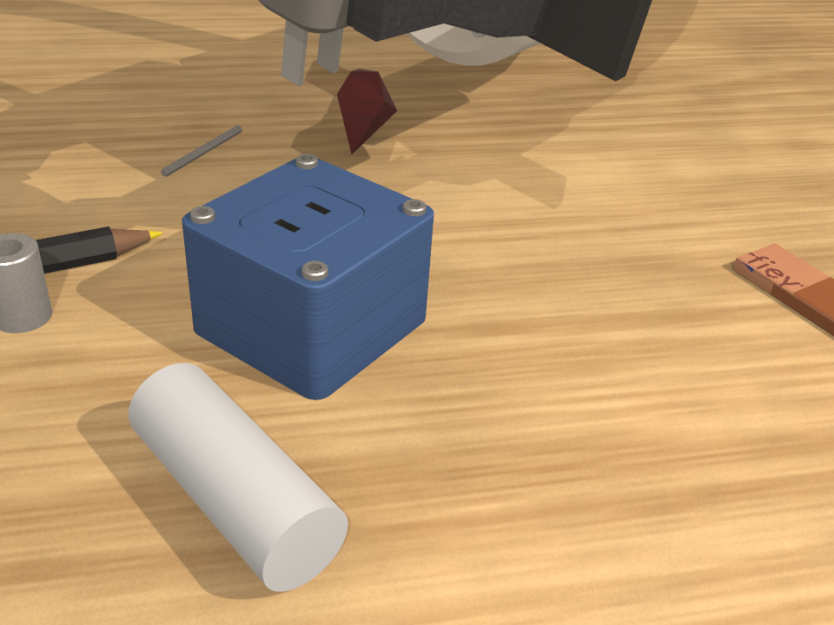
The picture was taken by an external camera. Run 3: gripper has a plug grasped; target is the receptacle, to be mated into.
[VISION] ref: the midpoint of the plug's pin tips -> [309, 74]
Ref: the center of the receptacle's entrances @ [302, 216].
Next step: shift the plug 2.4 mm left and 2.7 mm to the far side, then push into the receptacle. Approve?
Not yet. That move goes the wrong way. Tilt the plug's top 6° left and 5° to the far side, pivoting on its lower end. Twist it 3° counterclockwise, as seen from its top. Shift the plug 2.4 mm left and 2.7 mm to the near side. Then slide it straight in.
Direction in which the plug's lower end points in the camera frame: [-0.17, 0.74, 0.65]
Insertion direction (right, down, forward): [-0.06, 0.80, 0.60]
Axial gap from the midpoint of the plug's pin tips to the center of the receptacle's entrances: 40.6 mm
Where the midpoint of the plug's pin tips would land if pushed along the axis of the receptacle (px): [311, 211]
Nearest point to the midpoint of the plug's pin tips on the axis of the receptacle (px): [300, 78]
